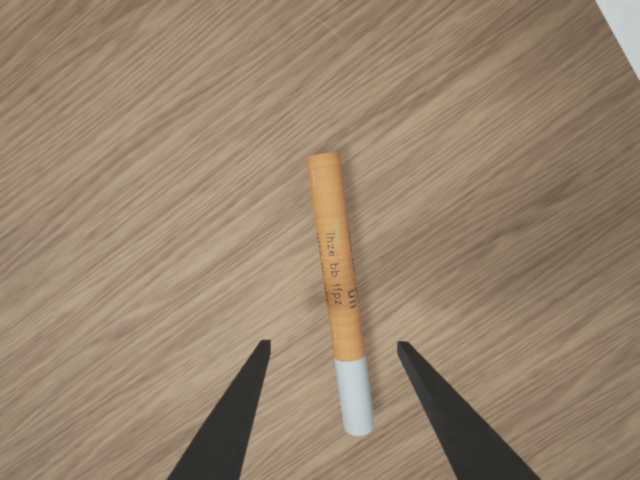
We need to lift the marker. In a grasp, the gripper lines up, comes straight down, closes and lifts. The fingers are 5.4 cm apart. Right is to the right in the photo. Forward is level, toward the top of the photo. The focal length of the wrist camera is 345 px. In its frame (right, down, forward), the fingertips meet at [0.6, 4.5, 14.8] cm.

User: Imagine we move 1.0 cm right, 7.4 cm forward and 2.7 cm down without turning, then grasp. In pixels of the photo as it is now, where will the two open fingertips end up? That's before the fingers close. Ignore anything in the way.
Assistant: [295, 172] and [408, 174]

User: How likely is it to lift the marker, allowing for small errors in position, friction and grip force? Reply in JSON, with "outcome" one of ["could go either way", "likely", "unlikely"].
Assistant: {"outcome": "likely"}

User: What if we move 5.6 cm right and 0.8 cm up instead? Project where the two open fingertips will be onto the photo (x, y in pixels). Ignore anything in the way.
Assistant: [406, 353] and [538, 354]

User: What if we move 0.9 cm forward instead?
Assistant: [270, 324] and [397, 325]

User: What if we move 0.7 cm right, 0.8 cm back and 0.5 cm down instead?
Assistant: [288, 357] and [409, 358]

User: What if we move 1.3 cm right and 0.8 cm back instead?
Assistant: [301, 361] and [425, 362]

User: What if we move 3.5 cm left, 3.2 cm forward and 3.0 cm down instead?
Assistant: [206, 257] and [315, 259]
